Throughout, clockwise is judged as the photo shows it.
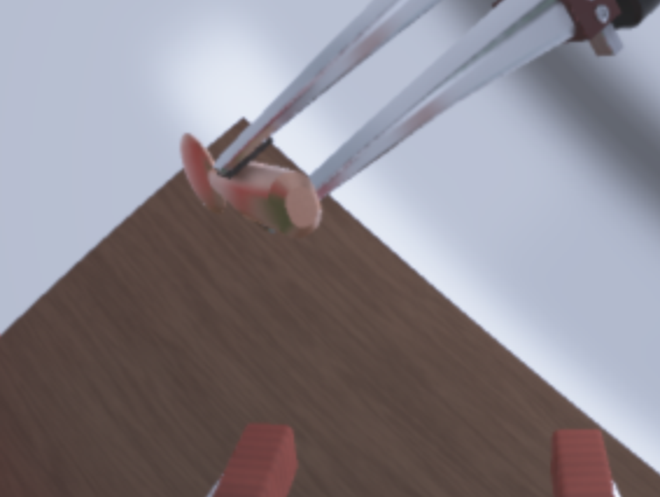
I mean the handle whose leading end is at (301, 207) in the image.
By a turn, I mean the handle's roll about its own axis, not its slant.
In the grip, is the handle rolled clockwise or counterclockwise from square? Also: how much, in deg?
18 degrees clockwise

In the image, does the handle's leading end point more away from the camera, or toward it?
Toward
